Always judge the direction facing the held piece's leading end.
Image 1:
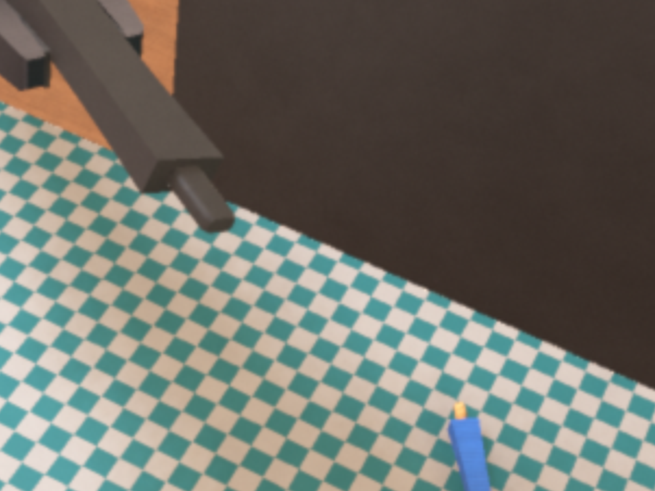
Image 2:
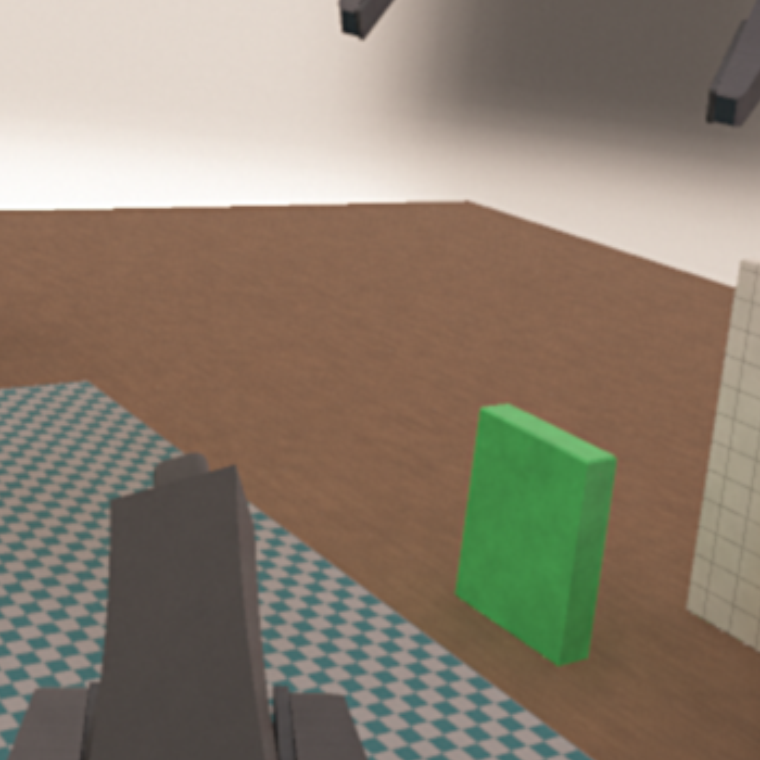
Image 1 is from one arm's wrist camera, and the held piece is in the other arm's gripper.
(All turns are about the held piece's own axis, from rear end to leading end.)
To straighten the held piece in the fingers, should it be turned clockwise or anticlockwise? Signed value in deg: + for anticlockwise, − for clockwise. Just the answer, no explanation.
+17
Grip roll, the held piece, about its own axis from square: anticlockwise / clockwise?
clockwise
